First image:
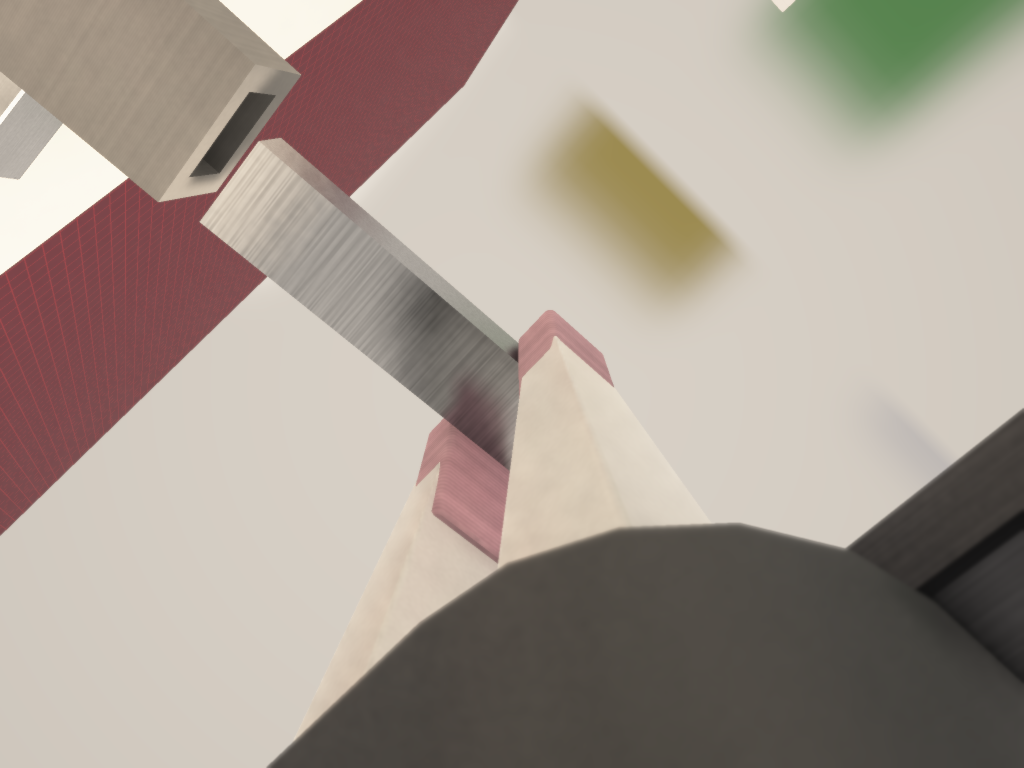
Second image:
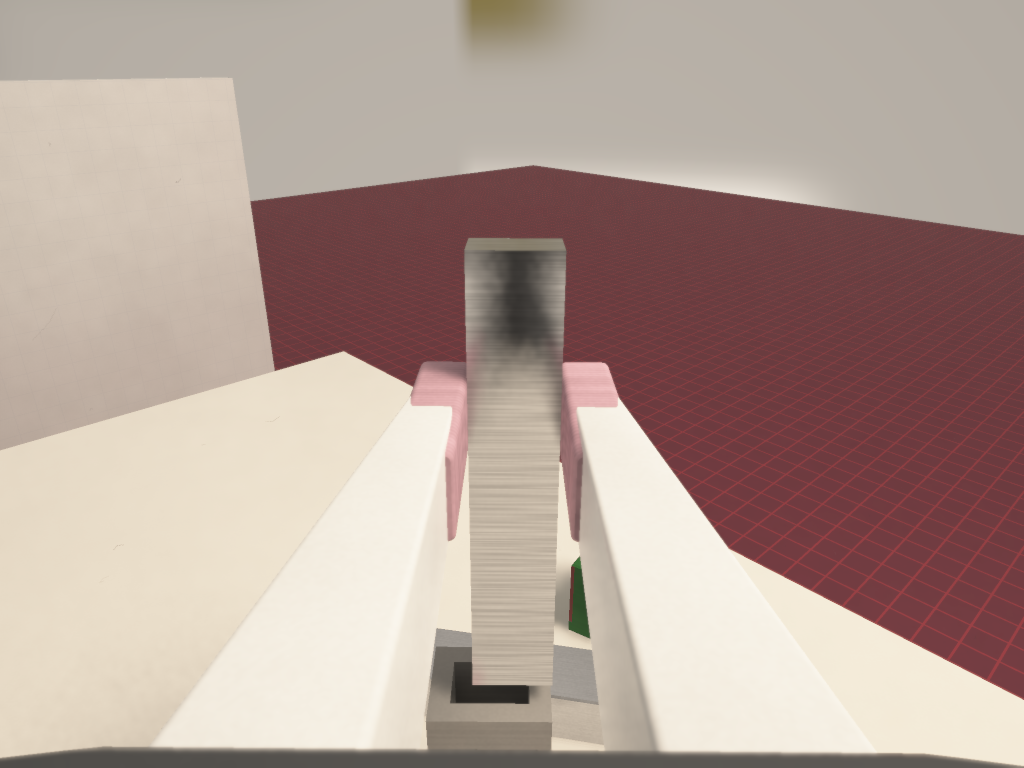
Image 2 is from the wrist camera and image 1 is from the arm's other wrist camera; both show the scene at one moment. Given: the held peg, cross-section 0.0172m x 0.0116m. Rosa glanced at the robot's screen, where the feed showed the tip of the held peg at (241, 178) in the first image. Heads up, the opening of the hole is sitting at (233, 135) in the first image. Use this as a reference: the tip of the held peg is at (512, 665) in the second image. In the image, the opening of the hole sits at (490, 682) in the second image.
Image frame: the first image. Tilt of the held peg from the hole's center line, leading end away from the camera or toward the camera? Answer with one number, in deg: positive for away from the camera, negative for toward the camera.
-3
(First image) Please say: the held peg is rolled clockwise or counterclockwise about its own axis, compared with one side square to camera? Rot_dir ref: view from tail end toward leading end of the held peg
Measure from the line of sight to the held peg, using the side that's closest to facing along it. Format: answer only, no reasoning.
counterclockwise
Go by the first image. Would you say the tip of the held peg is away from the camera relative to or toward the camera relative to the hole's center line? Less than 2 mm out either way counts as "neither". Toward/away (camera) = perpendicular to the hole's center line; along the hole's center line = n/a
neither
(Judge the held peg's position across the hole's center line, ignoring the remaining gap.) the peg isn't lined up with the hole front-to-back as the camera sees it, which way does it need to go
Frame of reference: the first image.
forward, toward the camera
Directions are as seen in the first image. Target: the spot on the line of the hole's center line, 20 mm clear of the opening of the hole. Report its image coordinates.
(328, 217)
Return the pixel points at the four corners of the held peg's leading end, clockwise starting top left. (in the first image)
(258, 141), (281, 137), (225, 212), (199, 221)
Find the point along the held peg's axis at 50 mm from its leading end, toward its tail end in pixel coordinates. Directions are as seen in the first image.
(463, 364)
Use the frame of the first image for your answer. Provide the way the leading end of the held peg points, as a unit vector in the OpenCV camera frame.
[-0.74, -0.63, -0.24]
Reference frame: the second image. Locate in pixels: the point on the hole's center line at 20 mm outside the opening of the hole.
(489, 613)
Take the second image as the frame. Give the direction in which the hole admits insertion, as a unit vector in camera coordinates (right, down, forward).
[0.00, 0.91, 0.41]
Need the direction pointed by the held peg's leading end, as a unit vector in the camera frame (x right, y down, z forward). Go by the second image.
[0.00, 0.93, 0.36]
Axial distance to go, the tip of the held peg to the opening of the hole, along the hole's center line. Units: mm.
5.0 mm
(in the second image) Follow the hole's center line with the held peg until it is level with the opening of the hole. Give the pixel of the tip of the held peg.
(512, 682)
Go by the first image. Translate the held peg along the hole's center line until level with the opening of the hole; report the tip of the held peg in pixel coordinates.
(217, 158)
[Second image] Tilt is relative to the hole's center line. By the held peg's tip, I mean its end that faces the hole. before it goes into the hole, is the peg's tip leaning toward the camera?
yes
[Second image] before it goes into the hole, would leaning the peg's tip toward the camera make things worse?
yes
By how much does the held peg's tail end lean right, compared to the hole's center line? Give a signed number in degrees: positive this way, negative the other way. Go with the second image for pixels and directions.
0
